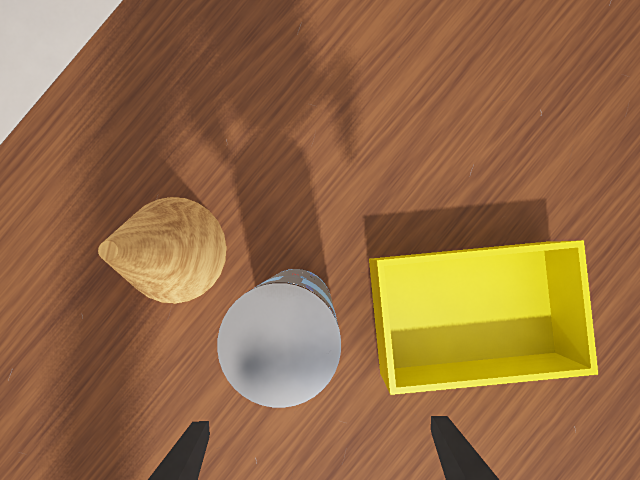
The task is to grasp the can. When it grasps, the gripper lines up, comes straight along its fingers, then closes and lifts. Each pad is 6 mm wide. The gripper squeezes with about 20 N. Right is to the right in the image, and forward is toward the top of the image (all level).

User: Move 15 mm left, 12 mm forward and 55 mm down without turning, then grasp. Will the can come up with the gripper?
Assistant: Yes

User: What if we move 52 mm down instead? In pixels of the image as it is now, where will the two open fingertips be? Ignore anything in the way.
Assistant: (237, 380) and (401, 377)

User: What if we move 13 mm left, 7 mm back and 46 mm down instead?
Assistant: (205, 401) and (373, 397)

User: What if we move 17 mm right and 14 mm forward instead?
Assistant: (260, 385) and (481, 381)

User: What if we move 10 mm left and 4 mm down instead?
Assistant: (183, 422) and (399, 417)

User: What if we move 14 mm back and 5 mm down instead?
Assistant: (212, 460) and (427, 455)

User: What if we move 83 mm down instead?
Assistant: (248, 362) and (390, 359)

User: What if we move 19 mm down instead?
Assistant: (221, 406) and (418, 402)
